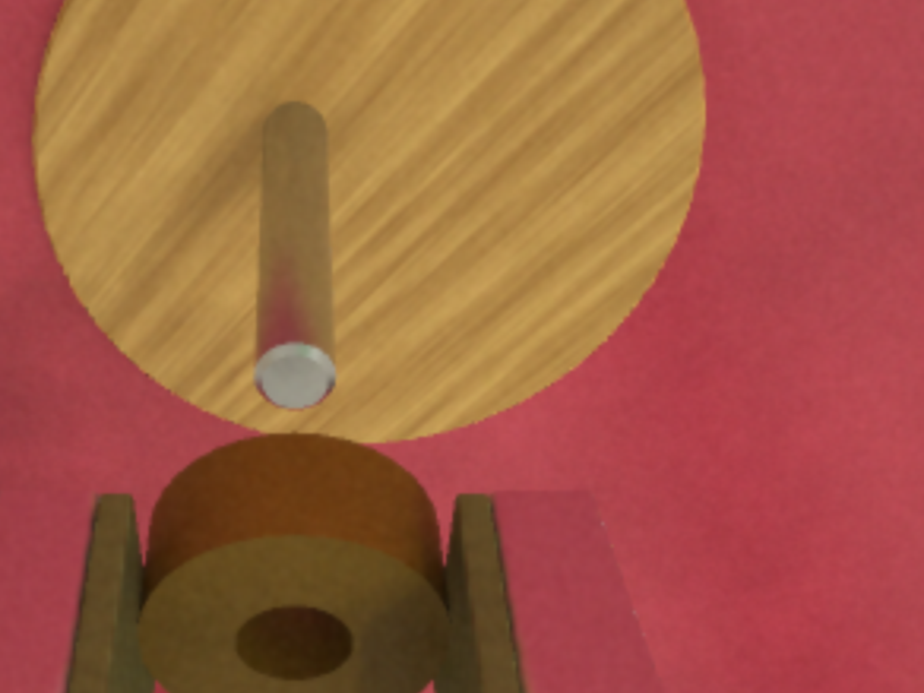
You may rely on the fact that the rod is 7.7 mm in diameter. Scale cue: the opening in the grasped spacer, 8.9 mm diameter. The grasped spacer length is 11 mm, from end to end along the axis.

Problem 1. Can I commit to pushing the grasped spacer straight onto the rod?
Yes. It's lined up and straight, so slide it straight on.

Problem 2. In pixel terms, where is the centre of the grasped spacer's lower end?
(294,541)

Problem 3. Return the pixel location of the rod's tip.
(295,382)

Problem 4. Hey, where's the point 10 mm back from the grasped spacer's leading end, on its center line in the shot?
(294,637)

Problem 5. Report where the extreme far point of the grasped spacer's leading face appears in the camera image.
(294,632)

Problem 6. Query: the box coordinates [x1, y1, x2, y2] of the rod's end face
[262, 355, 328, 408]

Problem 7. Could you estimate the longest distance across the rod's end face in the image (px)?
66 px

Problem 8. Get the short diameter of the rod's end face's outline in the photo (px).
53 px

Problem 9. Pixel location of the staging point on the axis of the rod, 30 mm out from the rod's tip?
(295,632)

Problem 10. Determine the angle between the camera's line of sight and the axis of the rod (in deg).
38°

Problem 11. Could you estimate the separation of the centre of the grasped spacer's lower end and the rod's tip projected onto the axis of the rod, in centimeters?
2.06 cm

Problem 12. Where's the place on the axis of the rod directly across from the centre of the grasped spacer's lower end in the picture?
(295,542)

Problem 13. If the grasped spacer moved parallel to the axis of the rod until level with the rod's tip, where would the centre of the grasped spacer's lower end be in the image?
(294,381)
